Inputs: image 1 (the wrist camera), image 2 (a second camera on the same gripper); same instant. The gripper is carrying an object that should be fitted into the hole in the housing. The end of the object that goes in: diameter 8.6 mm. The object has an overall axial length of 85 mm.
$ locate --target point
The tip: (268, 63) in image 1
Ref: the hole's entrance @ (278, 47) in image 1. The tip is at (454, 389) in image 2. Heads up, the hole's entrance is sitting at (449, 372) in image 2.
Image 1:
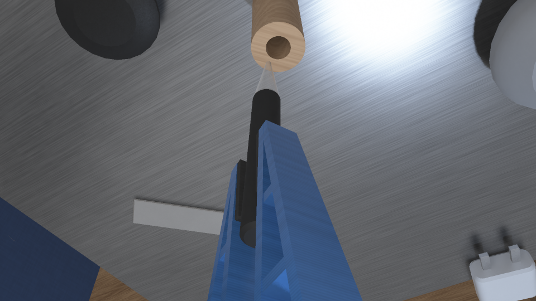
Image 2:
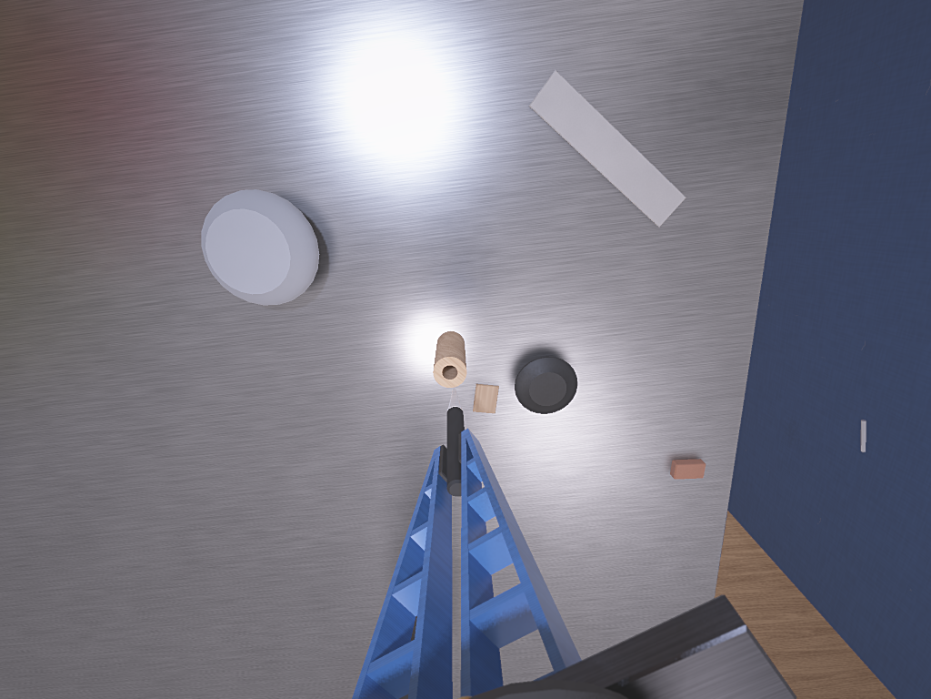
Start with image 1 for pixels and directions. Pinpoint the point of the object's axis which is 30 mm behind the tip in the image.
(266, 105)
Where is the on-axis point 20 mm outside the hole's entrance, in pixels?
(280, 72)
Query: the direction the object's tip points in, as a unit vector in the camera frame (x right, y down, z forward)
[0.02, -0.62, 0.79]
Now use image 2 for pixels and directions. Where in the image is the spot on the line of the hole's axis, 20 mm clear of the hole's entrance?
(449, 385)
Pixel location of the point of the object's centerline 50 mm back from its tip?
(456, 439)
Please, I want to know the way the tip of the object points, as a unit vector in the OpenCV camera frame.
[-0.02, -0.38, 0.93]
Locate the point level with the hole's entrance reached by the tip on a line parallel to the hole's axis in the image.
(454, 377)
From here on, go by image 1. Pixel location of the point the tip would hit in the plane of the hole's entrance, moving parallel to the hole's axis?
(267, 42)
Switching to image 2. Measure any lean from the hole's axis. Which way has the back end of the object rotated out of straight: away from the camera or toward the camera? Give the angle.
Away from the camera, 3°
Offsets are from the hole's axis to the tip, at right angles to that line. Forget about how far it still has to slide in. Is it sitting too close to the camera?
No
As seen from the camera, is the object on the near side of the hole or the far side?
far
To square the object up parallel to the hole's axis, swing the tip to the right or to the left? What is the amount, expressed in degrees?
Right, 1 deg
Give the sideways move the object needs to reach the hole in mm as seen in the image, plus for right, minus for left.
-3 mm
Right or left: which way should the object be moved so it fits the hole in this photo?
left
